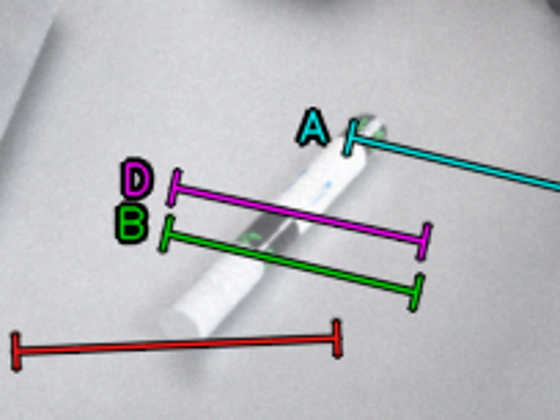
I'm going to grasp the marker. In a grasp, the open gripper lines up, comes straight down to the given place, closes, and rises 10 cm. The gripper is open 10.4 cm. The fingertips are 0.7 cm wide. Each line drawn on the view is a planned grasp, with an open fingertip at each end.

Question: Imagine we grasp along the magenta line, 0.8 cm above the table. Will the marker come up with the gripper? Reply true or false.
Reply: true
